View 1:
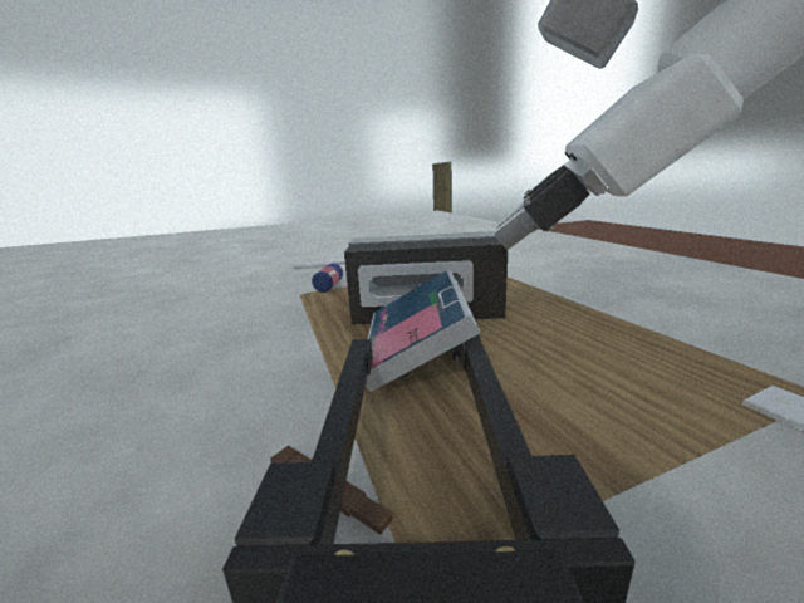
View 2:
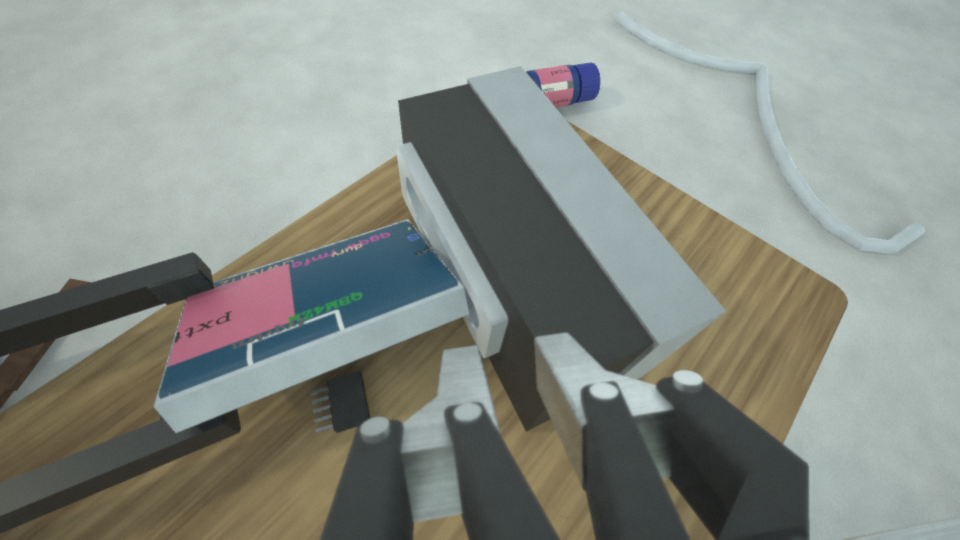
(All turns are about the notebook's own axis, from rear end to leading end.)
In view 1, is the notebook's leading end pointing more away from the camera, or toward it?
Away

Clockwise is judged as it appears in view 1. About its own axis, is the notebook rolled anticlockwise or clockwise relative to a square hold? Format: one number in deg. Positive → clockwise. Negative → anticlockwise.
-29

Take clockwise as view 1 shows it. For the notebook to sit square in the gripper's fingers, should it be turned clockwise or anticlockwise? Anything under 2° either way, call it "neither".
Clockwise
